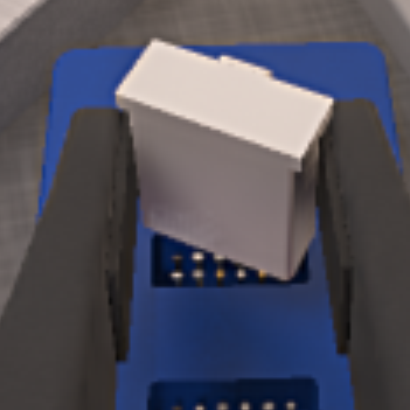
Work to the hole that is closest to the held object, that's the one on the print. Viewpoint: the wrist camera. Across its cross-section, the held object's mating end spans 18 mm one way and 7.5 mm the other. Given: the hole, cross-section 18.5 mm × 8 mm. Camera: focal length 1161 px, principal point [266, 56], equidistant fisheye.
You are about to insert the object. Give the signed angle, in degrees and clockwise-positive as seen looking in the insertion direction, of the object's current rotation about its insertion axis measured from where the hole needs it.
+26°
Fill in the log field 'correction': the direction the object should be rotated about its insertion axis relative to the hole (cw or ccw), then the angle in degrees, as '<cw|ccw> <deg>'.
ccw 26
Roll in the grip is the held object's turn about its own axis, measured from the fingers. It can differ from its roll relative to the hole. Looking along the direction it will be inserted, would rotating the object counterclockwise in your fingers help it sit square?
Yes
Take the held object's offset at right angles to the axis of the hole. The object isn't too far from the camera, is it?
No, it isn't.
